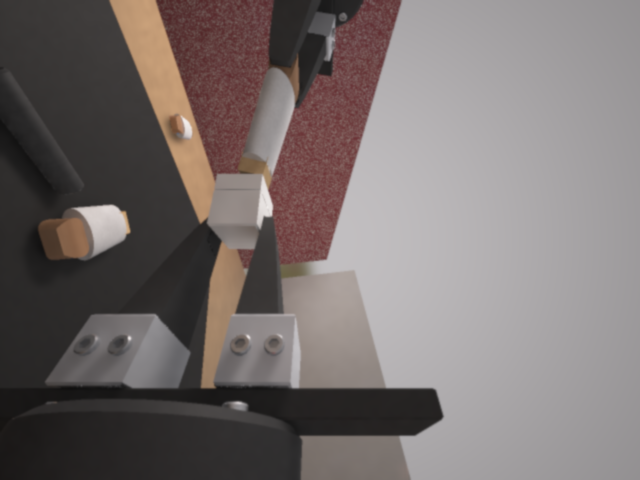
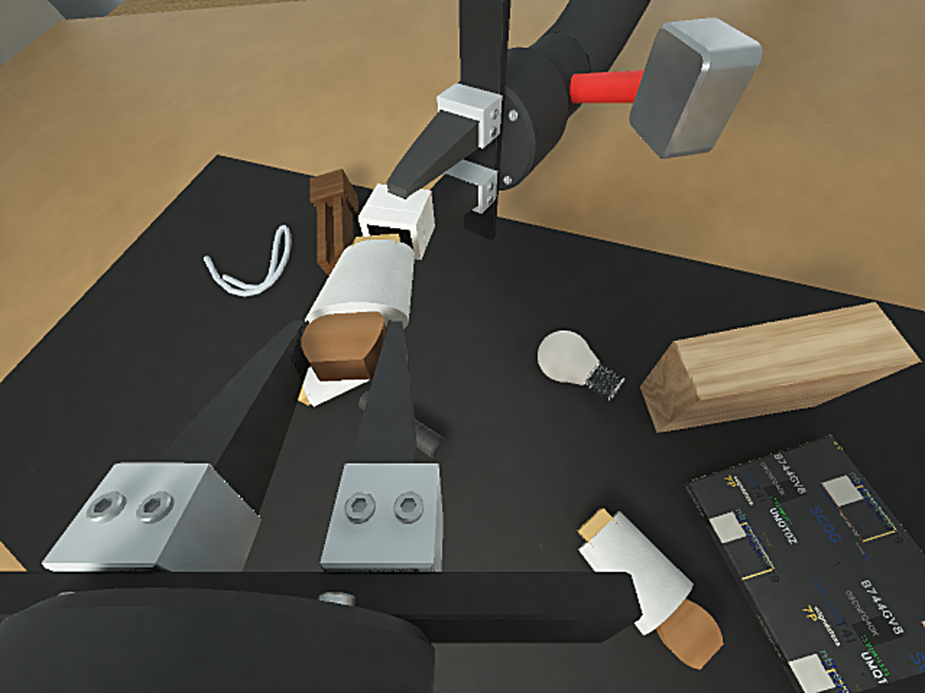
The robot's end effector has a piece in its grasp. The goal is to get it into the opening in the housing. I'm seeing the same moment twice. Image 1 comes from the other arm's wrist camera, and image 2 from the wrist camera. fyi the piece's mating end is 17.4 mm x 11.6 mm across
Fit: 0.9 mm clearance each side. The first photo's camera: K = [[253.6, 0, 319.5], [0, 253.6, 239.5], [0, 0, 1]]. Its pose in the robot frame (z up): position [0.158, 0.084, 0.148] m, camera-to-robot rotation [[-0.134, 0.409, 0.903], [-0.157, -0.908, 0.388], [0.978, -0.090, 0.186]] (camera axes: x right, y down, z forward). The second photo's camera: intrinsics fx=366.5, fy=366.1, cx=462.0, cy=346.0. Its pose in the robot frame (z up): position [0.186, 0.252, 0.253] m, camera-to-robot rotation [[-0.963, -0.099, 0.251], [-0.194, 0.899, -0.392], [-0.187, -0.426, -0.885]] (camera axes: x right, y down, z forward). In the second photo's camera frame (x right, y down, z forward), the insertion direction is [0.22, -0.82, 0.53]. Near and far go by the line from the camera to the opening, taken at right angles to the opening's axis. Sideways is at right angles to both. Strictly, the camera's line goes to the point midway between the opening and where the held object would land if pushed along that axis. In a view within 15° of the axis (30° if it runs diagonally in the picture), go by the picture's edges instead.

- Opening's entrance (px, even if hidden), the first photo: (247, 191)
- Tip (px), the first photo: (253, 180)
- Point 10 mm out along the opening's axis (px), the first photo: (250, 173)
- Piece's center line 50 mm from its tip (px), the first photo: (280, 92)
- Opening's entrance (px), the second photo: (390, 239)
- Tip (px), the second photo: (380, 247)
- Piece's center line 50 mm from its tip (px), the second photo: (355, 326)
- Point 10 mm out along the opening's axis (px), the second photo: (382, 255)
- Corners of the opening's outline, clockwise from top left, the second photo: (365, 223), (410, 229), (414, 254), (373, 248)
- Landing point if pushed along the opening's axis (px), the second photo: (386, 235)
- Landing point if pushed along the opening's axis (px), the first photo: (252, 193)
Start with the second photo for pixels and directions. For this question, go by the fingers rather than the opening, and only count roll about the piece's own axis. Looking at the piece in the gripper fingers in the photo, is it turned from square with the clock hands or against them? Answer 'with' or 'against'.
against
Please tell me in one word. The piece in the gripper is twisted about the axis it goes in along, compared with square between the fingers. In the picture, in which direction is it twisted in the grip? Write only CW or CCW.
CCW
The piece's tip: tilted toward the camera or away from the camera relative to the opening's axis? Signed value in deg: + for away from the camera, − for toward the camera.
18
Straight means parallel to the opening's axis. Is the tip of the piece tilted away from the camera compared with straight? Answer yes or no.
yes
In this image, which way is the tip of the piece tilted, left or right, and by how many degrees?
Left, 4 degrees
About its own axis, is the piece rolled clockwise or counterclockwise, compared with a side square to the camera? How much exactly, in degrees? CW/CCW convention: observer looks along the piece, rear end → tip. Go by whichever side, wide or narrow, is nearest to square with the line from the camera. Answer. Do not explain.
Counterclockwise, 29°
